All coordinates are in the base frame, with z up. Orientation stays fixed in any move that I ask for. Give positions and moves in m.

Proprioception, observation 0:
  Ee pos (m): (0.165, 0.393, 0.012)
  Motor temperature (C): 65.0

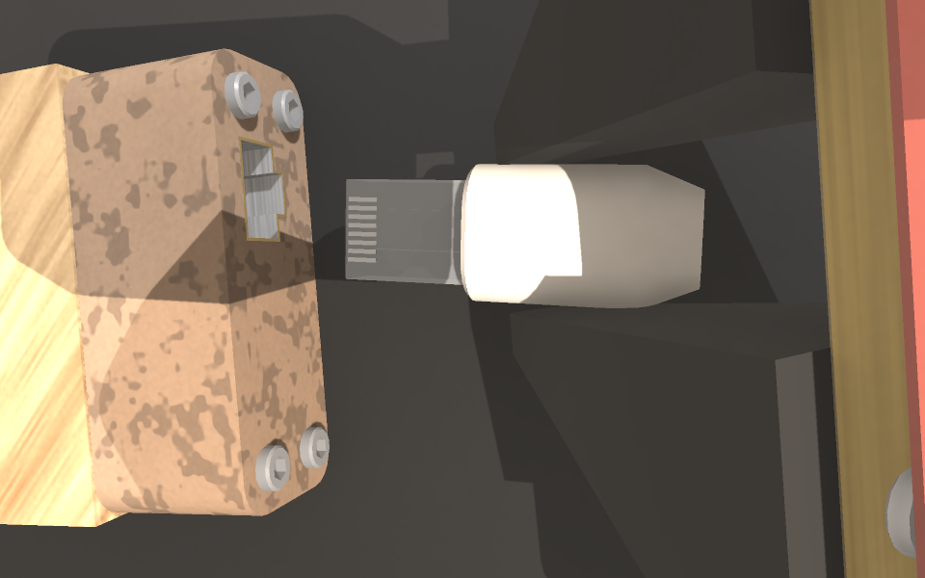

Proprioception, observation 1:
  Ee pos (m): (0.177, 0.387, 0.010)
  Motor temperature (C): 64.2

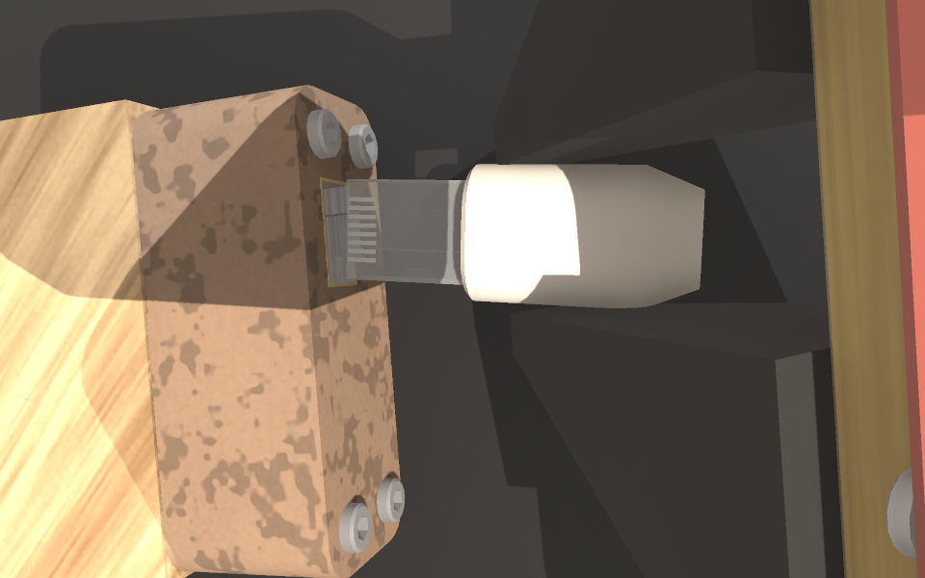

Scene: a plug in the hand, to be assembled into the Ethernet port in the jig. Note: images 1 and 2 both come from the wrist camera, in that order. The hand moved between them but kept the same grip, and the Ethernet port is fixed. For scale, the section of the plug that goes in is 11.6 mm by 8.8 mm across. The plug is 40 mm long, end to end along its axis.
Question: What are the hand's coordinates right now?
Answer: (0.177, 0.387, 0.010)

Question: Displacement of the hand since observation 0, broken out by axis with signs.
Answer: (0.012, -0.006, -0.002)
